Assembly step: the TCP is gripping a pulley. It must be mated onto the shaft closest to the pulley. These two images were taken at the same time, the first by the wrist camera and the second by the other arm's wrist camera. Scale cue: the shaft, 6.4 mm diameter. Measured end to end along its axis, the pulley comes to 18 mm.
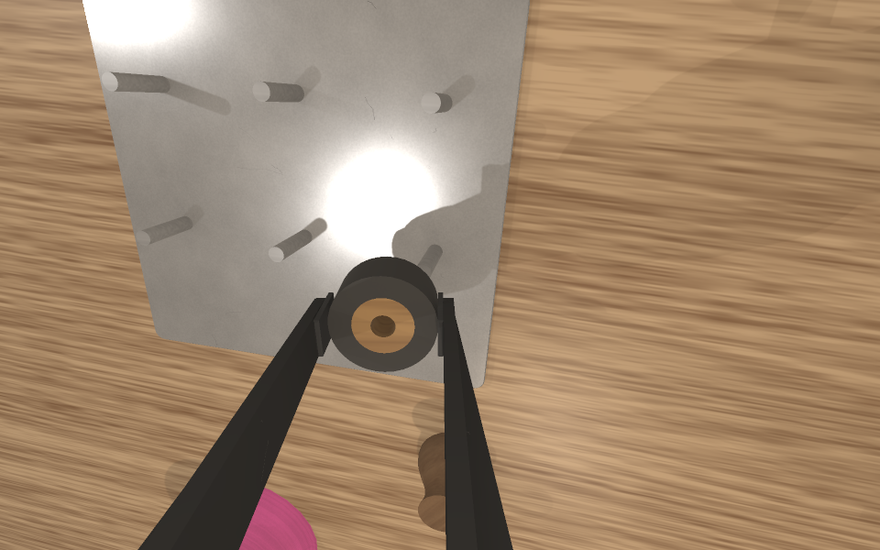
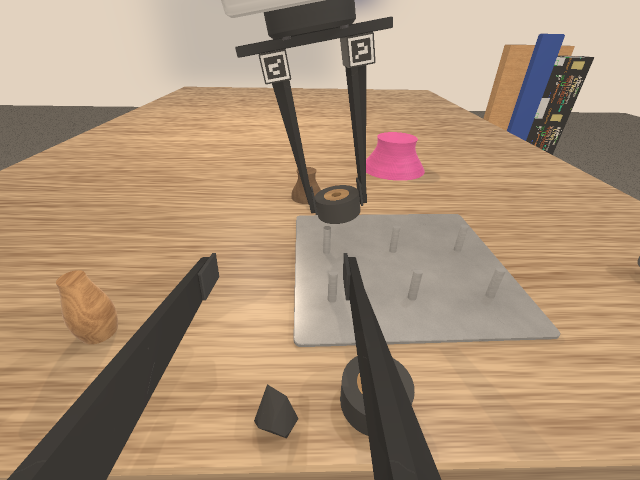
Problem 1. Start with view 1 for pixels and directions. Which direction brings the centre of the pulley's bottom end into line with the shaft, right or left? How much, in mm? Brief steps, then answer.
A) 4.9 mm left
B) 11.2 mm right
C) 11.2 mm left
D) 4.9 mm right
Leading end at (388,301), shaft at (422,272)
Gap along the axis ≈ 8.1 mm
Pushed straight on, it lands at (394,292)
Its miss has a component of 28.7 px left
Scale that way ≈ 2.57 px/mm
Offset = 28.7 / 2.57 = 11.2 mm
Answer: B
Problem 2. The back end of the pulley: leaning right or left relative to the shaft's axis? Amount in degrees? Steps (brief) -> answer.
Leading end at (388,301)
10 mm back along its center line: (385,314)
If it were straight, that would be at (380,313)
The difference has a component of 4.9 px right
At about 2.78 px/mm, that's 4.9 / 2.78 = 1.8 mm
Its back end leans asin(1.8 / 10) = 10° that way, so its leading end points left
Answer: right, 10°
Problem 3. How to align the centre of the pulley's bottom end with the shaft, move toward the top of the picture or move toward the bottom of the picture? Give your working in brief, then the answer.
Leading end at (388,301), shaft at (422,272)
Gap along the axis ≈ 8.1 mm
Pushed straight on, it lands at (394,292)
Its miss has a component of 22.3 px toward the bottom of the picture
Scale that way ≈ 2.43 px/mm
Offset = 22.3 / 2.43 = 9.2 mm
Answer: up
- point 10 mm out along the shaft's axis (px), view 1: (416,282)
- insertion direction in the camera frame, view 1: [0.17, -0.37, 0.91]
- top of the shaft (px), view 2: (327,227)
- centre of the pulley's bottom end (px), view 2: (339,213)
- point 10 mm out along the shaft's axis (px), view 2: (327,217)
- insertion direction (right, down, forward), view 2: [-0.02, 0.83, 0.55]
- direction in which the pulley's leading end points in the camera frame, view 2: [0.16, 0.83, 0.54]
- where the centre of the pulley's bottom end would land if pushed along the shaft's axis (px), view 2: (338,221)
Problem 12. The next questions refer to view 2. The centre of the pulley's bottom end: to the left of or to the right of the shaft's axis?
right
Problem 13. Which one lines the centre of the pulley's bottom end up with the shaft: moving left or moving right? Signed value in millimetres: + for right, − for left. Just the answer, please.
-9.5
